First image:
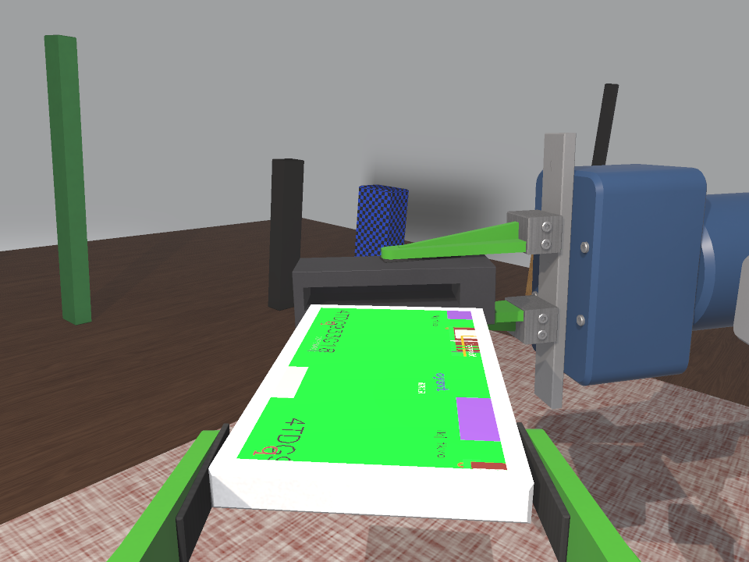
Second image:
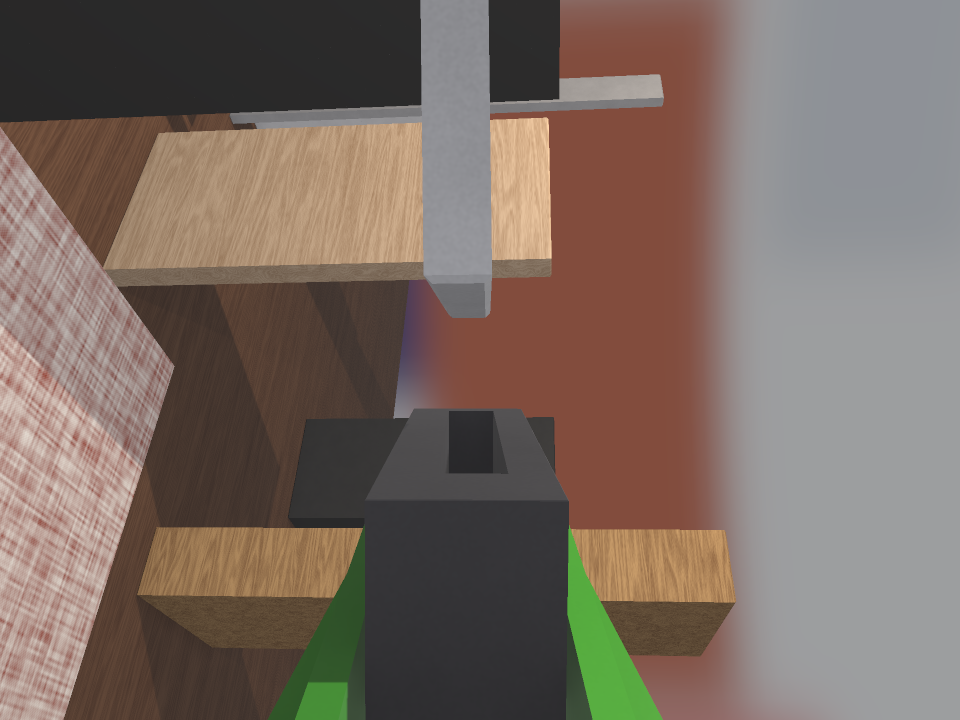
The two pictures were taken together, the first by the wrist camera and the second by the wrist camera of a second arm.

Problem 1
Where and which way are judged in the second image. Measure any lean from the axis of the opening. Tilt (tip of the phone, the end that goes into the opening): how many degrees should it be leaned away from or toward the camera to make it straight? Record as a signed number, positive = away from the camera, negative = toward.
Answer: 5°
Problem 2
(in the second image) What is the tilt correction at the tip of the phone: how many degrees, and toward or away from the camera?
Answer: 5° away from the camera
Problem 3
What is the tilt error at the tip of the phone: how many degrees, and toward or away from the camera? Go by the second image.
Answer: 5° toward the camera
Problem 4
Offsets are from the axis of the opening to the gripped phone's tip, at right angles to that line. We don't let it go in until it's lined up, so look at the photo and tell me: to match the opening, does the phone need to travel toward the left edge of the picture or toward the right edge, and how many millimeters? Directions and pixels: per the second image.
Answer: Toward the right edge, 1.4 mm
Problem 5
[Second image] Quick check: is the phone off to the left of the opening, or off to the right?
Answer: It's off to the left.
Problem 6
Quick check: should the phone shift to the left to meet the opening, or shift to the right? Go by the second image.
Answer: It should shift to the right.
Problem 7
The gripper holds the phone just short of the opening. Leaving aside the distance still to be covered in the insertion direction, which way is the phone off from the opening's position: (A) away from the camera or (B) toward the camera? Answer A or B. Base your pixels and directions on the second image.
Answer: B
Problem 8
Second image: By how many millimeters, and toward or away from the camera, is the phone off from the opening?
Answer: 4.9 mm toward the camera.
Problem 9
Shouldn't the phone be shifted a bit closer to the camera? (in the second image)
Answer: No
